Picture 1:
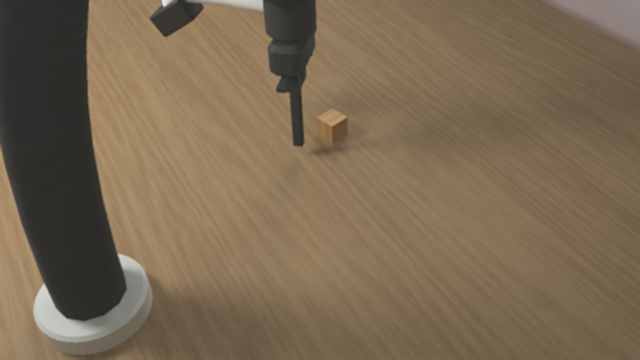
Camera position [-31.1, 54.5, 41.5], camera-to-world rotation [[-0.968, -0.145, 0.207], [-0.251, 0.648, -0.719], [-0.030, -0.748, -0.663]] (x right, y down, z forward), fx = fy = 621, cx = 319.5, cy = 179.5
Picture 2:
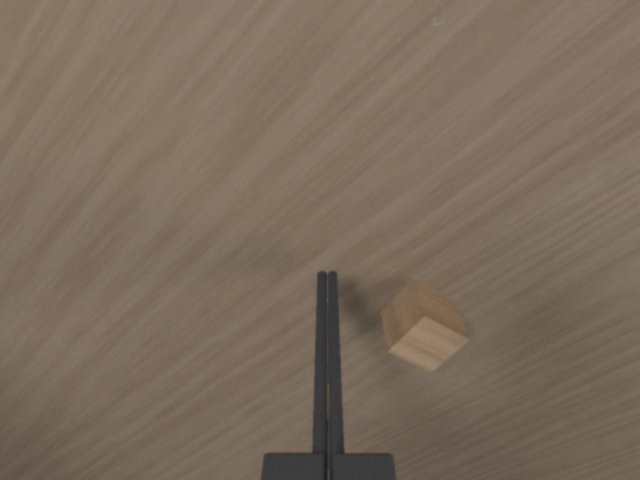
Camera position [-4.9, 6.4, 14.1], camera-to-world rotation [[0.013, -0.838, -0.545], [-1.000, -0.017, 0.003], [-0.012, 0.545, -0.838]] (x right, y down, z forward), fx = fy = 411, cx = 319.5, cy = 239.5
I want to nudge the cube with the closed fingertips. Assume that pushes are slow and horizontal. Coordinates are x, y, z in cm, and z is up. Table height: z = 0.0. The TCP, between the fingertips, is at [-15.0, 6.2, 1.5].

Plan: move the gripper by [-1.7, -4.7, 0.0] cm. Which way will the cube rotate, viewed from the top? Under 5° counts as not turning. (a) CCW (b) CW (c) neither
b

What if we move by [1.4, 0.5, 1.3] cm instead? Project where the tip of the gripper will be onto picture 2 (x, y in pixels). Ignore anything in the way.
[313, 274]

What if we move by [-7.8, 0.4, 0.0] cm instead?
[315, 405]
